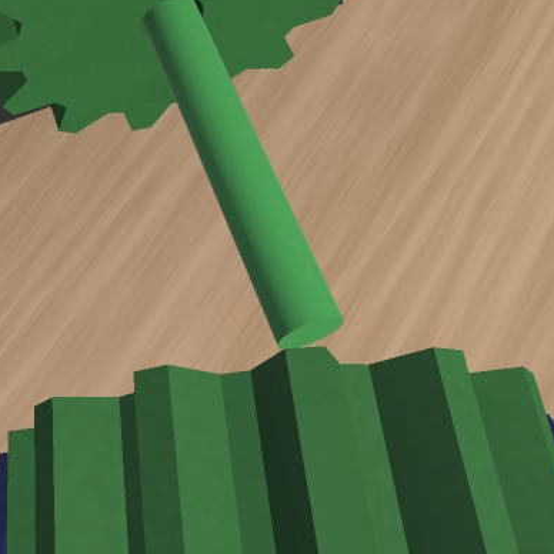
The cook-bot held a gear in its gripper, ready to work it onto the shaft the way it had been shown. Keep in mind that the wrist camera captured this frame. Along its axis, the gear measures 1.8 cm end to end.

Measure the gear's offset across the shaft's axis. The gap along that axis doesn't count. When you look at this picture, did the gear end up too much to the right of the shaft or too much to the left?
left

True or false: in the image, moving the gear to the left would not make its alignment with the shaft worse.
False

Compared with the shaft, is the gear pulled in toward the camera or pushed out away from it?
Pushed out

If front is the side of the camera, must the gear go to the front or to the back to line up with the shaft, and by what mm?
To the front, 0.7 mm.

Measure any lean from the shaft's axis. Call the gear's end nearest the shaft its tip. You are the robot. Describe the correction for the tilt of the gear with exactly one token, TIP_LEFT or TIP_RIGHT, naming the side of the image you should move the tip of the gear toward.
TIP_LEFT

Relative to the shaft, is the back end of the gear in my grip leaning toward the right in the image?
No

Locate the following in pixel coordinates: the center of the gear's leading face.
(267, 425)

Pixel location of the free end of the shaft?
(310, 333)

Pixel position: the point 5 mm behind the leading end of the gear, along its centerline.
(278, 500)

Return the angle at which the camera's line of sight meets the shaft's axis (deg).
75°

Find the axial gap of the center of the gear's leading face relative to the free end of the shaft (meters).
0.0047 m

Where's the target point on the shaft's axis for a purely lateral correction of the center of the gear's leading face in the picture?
(337, 394)

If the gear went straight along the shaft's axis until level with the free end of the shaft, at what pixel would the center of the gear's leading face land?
(243, 363)
